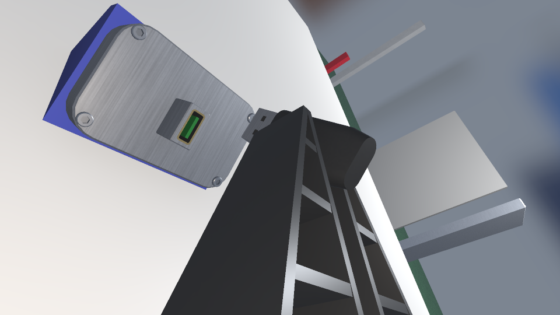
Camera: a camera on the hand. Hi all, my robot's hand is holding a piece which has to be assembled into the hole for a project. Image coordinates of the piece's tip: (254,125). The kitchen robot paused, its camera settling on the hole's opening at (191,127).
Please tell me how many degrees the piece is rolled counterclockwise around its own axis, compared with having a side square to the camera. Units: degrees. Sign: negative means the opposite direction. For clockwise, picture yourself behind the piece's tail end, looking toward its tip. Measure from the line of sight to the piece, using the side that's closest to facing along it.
-15

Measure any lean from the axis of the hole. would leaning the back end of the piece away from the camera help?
yes

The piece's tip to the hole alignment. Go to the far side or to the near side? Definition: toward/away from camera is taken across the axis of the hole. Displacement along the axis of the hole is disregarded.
Near side

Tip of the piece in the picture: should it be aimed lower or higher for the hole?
lower

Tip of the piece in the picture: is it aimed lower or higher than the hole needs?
higher
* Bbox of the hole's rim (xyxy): [178, 110, 203, 143]
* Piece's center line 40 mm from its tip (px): (343,157)
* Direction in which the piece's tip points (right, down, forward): [-0.62, -0.28, 0.74]
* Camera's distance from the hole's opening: 12.6 cm
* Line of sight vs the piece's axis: 36°
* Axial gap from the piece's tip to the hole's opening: 30 mm
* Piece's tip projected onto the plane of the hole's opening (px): (210,111)
